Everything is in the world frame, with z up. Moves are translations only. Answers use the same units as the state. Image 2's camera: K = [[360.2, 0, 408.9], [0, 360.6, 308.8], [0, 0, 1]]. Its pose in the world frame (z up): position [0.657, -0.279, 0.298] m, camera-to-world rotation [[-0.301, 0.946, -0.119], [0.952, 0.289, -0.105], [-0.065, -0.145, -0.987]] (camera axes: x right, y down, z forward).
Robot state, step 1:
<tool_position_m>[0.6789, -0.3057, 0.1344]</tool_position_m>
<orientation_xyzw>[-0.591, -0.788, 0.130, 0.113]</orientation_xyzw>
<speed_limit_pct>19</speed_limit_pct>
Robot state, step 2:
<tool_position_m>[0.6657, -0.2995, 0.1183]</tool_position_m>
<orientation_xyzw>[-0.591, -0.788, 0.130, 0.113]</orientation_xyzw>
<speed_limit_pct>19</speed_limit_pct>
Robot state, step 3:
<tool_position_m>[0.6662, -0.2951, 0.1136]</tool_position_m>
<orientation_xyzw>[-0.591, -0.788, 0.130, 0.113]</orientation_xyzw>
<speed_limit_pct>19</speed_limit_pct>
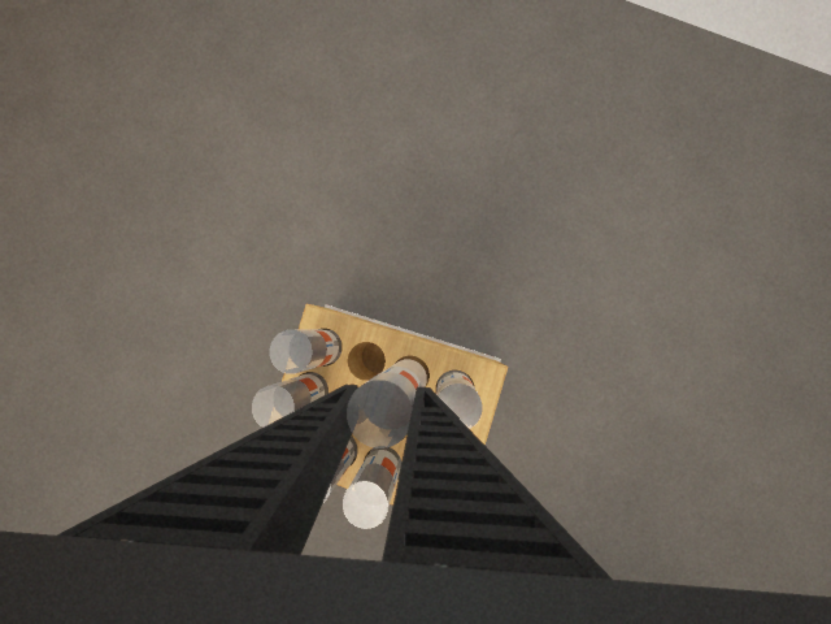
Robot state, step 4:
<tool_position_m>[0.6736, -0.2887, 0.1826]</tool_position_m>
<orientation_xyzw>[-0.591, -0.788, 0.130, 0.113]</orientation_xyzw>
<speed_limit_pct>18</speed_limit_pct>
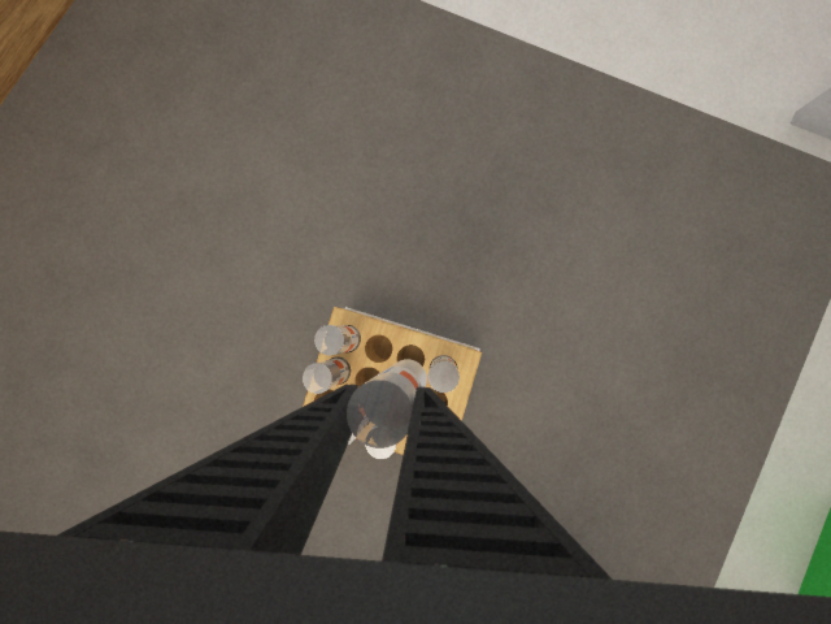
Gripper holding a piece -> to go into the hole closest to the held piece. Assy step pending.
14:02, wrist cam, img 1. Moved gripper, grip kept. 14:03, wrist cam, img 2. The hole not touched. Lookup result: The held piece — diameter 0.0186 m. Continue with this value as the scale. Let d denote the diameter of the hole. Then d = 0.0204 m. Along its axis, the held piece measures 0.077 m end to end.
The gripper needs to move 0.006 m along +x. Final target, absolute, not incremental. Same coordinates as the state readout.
[0.6796, -0.2887, 0.1826]
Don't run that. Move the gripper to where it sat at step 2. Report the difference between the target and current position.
[-0.0079, -0.0108, -0.0643]
